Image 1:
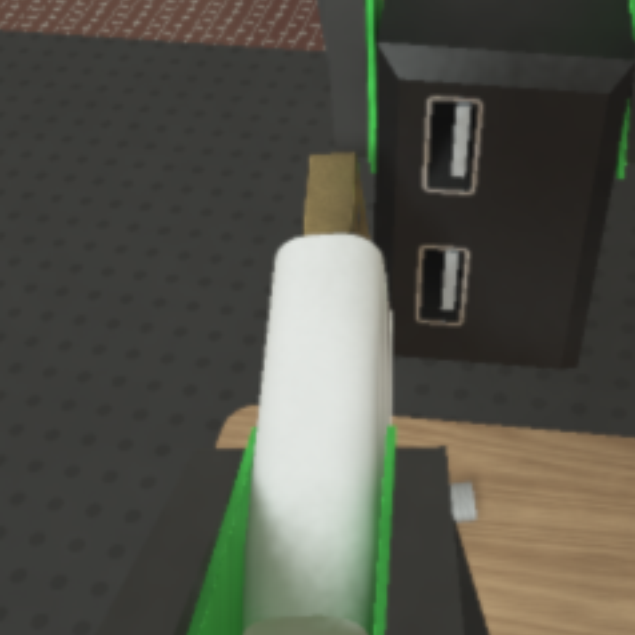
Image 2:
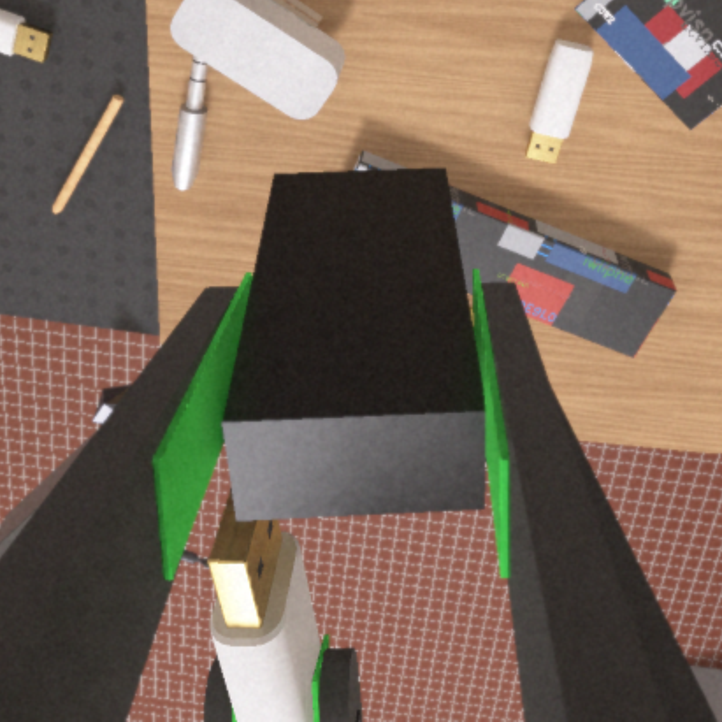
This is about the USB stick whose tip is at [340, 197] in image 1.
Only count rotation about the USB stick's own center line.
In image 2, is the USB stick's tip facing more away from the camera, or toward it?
Toward

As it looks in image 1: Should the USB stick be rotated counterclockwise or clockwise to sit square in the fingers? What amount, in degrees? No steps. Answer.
4° clockwise

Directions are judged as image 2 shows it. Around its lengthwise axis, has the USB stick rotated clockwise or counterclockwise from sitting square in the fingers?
Clockwise

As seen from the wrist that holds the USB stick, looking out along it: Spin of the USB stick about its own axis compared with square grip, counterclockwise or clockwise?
Counterclockwise
